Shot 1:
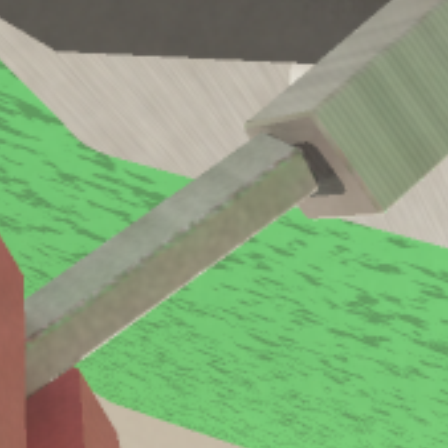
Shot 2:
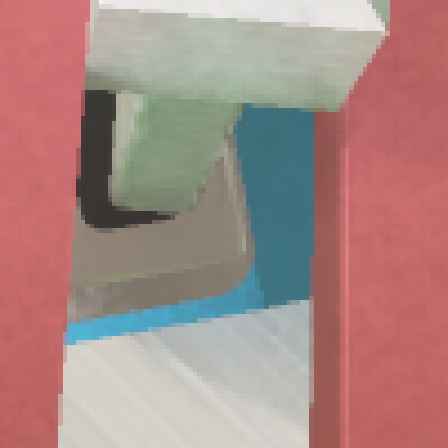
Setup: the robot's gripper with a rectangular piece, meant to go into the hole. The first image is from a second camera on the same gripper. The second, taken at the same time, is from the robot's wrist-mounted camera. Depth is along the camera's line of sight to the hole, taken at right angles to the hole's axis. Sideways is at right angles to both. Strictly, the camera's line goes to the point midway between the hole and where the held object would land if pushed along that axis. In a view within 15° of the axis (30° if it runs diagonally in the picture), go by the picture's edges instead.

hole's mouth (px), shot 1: (308, 169)
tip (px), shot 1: (292, 157)
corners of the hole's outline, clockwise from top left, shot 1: (268, 147), (312, 140), (350, 193), (304, 197)
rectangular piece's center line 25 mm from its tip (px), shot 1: (62, 322)
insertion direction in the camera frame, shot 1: [0.76, -0.57, 0.31]
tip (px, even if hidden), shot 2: (157, 143)
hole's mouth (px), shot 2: (122, 147)
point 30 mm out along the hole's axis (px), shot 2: (141, 112)
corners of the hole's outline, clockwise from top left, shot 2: (56, 78), (161, 59), (190, 216), (84, 235)
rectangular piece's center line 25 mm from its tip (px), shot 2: (196, 35)
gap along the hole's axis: 0.6 mm
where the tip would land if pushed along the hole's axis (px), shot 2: (156, 144)
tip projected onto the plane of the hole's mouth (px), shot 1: (297, 153)
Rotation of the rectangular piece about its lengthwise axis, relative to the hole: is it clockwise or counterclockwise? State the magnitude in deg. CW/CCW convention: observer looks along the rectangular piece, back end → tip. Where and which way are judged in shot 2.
clockwise, 15 degrees
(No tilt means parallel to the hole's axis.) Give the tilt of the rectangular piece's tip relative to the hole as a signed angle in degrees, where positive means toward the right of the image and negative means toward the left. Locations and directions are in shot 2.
-2°
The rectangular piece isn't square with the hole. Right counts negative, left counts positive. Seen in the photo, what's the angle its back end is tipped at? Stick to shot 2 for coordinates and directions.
-2°
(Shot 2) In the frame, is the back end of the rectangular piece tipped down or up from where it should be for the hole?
up
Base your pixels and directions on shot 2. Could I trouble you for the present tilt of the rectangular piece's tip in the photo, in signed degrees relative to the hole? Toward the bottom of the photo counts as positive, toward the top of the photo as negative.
+8°
